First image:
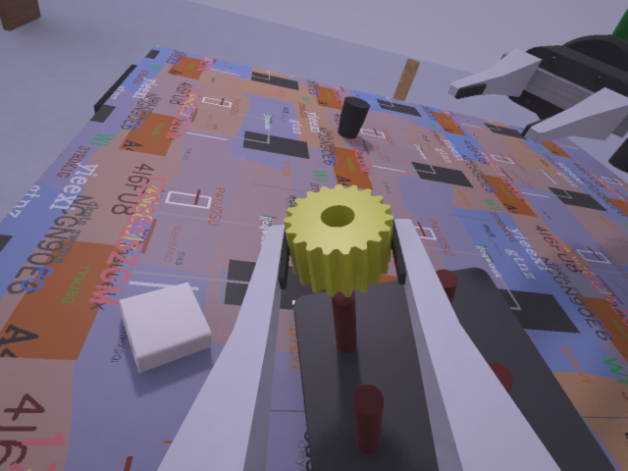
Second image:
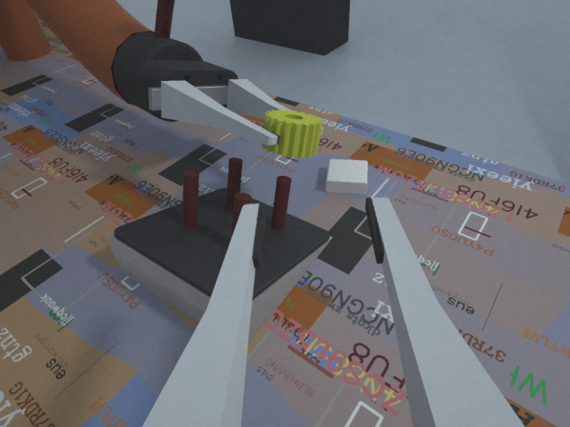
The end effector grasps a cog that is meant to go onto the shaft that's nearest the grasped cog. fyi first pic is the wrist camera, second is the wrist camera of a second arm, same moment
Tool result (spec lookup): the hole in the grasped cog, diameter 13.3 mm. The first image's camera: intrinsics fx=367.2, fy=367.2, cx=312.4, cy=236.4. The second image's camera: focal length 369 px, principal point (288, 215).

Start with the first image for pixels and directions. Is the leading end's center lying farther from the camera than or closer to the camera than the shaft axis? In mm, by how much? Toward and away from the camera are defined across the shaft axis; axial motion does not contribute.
0.9 mm farther
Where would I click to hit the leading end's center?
(340, 258)
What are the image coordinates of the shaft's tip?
(343, 295)
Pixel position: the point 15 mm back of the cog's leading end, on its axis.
(338, 232)
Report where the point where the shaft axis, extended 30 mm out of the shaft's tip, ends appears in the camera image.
(340, 250)
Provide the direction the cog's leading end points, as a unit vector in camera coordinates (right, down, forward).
[0.10, 0.73, 0.68]
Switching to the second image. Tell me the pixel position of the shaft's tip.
(284, 178)
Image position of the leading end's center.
(289, 148)
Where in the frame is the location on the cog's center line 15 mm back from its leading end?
(292, 128)
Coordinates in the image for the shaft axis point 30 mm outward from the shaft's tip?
(289, 141)
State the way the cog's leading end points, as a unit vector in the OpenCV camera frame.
[-0.14, 0.88, 0.46]
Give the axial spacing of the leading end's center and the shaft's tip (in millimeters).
24.6
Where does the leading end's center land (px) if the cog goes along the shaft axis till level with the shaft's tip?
(285, 178)
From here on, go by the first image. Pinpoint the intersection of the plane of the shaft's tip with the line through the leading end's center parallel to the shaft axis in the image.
(343, 293)
